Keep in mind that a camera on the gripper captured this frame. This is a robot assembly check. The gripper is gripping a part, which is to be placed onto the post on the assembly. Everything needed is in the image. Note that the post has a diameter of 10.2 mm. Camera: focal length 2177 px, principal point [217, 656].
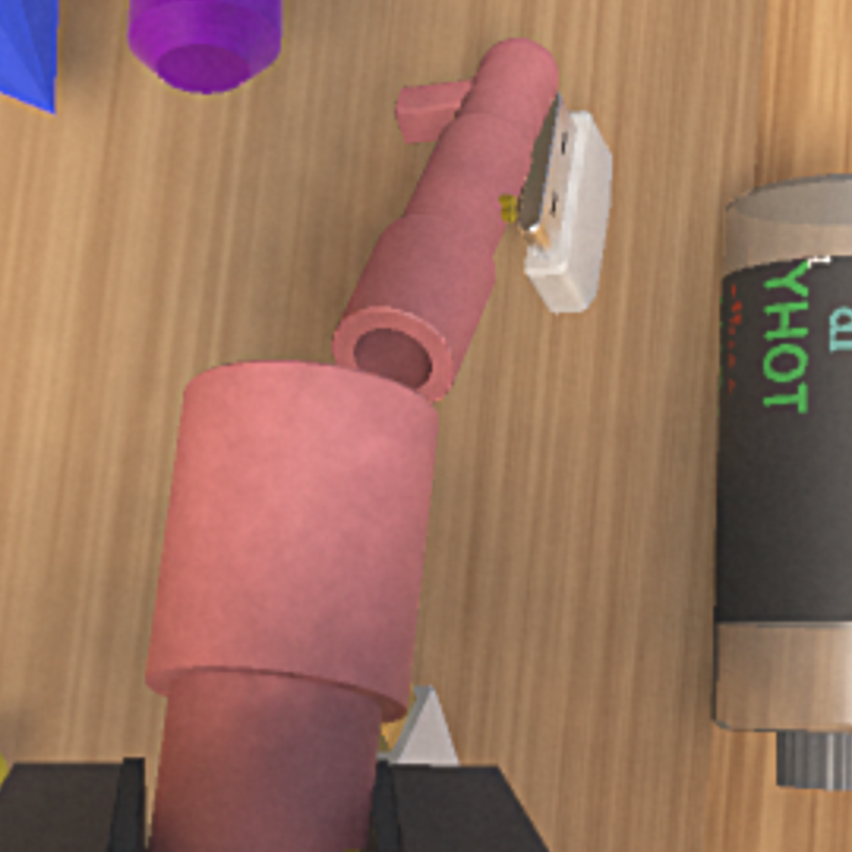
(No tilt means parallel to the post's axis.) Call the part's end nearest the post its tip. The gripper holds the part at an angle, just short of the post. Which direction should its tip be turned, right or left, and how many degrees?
Left, 5 degrees

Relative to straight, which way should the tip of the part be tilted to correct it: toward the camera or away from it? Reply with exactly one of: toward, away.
away

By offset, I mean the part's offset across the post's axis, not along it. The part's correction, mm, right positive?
-8.2 mm

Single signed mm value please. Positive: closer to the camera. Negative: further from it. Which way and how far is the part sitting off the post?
-8.7

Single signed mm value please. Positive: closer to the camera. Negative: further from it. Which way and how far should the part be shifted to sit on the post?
8.7
